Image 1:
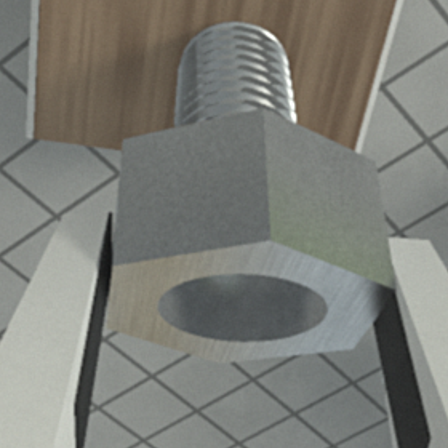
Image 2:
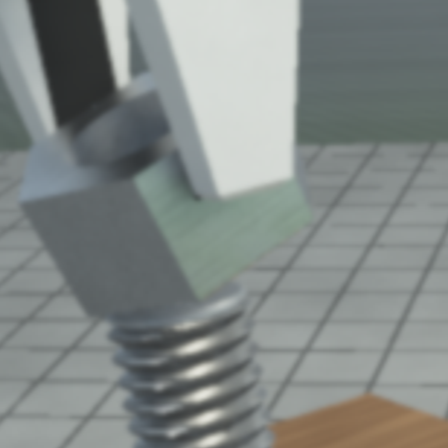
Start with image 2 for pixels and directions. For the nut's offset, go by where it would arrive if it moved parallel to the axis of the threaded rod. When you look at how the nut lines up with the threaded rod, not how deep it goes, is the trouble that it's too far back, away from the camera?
Yes
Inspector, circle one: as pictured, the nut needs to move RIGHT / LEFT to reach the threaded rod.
Left
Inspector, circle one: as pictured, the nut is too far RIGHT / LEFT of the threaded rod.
Right
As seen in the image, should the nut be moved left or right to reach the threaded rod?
Left
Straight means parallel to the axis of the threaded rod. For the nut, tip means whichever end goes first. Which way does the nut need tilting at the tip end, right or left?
Left
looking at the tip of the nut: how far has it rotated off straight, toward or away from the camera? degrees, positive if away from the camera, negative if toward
+12°
